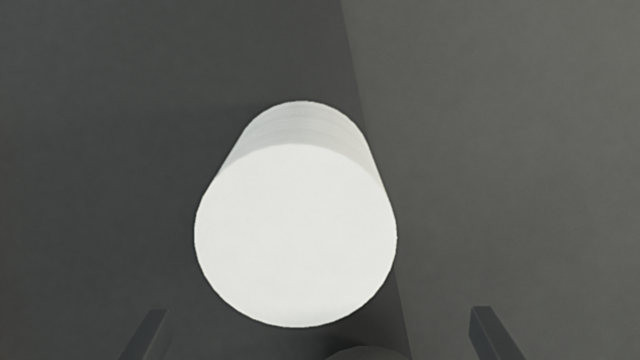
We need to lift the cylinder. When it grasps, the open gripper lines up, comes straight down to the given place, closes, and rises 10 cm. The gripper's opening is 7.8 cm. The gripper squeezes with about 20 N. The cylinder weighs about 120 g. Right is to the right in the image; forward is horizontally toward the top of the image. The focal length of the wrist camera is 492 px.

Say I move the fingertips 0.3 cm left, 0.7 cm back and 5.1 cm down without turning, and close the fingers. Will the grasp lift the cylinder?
No

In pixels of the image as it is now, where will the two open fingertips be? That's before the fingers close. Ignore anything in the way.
(203, 257) and (418, 255)

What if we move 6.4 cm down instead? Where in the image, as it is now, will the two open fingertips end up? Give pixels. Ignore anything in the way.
(217, 225) and (421, 223)

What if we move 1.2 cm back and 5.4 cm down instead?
(214, 265) and (424, 263)

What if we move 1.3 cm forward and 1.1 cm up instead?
(152, 305) and (488, 302)
